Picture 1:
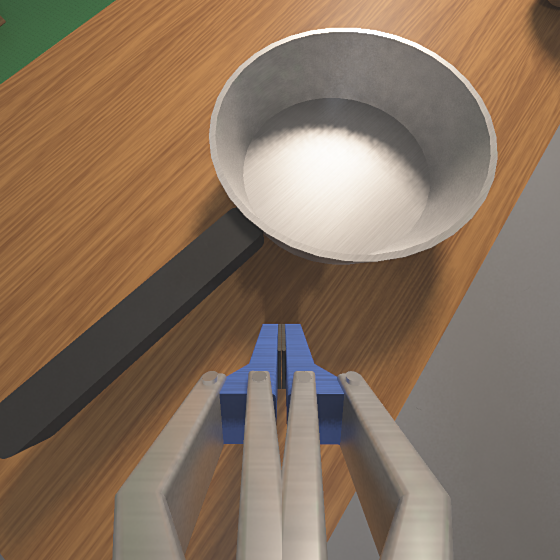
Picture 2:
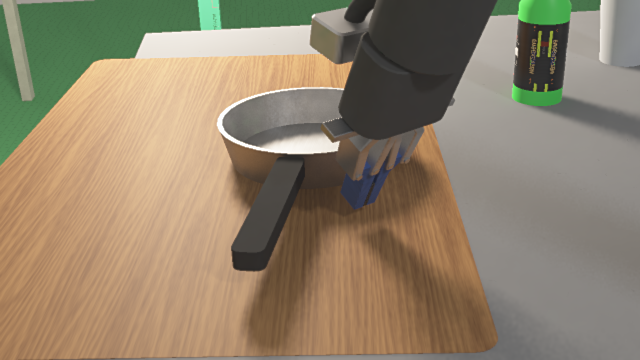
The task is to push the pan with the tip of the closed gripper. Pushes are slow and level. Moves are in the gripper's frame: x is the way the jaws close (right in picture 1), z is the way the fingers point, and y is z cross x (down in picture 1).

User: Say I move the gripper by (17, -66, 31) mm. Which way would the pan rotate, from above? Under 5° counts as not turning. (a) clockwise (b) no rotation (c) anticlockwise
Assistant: b

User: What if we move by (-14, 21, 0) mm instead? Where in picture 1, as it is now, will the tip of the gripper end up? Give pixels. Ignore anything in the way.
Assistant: (256, 374)

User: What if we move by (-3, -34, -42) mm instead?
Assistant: (271, 307)
